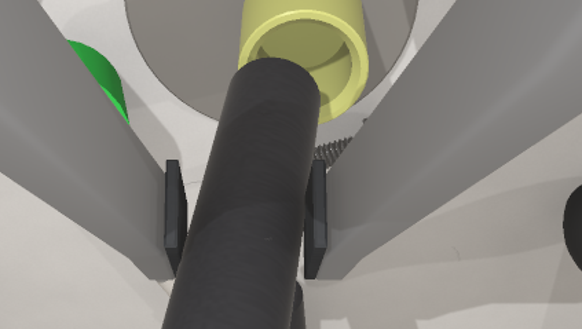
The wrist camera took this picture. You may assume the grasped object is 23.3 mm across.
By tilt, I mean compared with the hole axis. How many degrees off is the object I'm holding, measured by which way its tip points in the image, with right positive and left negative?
6°
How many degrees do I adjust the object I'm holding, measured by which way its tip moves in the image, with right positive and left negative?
-6°
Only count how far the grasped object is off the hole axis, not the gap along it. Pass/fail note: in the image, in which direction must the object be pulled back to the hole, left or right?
Right
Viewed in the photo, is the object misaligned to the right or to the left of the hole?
Left
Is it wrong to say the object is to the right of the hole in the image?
Yes
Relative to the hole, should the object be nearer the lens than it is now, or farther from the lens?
Nearer
